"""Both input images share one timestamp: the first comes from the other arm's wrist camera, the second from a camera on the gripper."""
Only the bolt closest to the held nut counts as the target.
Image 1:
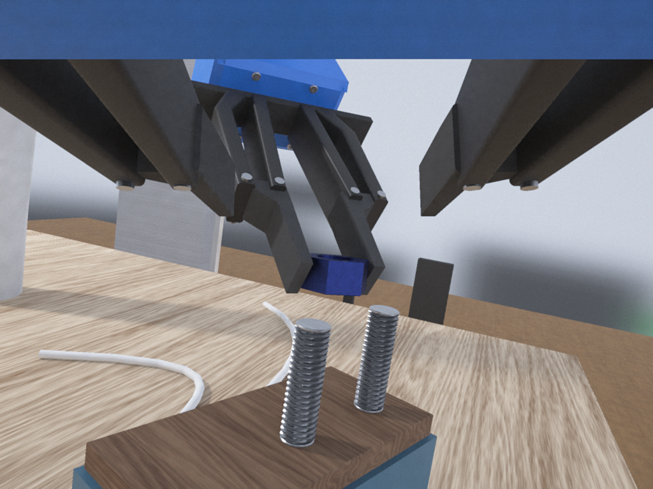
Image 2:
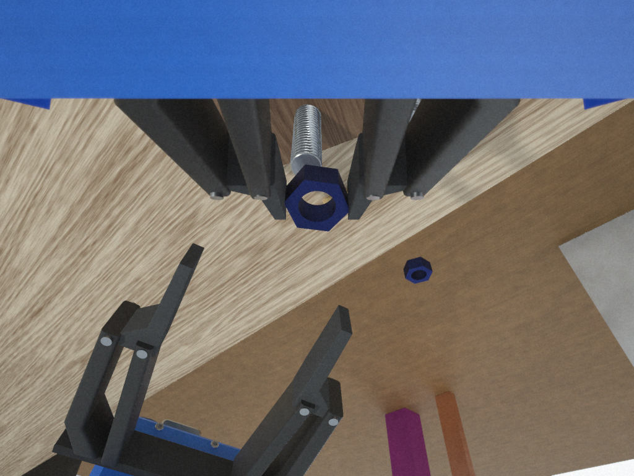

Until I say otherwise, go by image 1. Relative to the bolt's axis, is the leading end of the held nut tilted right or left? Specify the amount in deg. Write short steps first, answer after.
Leading end at (333, 289)
10 mm back along its center line: (335, 266)
If it were straight, that would be at (336, 266)
The difference has a component of 1.0 px left
At about 2.39 px/mm, that's 1.0 / 2.39 = 0.4 mm
Its tail end leans asin(0.4 / 10) = 2° that way, so its leading end points right
So: Right, 2°
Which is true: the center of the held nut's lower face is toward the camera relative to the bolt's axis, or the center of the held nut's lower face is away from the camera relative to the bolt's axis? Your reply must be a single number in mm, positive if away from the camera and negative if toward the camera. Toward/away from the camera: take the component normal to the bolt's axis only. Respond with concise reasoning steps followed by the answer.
Image 1: leading end at (333, 289), bolt at (313, 323)
Image 2: leading end at (317, 190), bolt at (306, 166)
Let g be the gap along the axis, d the offset away from image 1's camera, and s the offset to the right in image 1
s ≈ 6.0 mm
In image 1 it looks 15.1 mm out along the axis: 0.95 g + 0.3 d = 15.1
In image 2 it looks 10.6 mm out along the axis: 0.56 g - 0.75 d + 0.35 s = 10.6
Solving: g = 15.8 mm, d = 0.4 mm
So: +0.4
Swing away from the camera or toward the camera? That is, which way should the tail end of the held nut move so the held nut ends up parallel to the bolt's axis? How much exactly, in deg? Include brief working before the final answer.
If it were straight, the held nut would be seen about 77° from end-on
It's seen about 81° from end-on
Its tail end leans 81 - 77 = 4° away from the camera, so its leading end points toward the camera
So: Toward, 4°
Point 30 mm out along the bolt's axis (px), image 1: (323, 254)
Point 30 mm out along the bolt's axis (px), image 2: (304, 205)
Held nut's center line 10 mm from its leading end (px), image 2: (317, 202)
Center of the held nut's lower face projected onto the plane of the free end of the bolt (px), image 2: (317, 171)
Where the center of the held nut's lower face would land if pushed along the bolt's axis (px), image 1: (327, 325)
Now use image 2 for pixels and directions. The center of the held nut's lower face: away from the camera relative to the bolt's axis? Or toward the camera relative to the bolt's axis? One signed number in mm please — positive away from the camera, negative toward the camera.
+2.3
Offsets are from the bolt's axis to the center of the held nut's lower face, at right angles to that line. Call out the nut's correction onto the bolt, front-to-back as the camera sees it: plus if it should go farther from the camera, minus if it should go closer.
-2.3 mm
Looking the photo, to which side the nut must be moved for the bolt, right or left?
Left
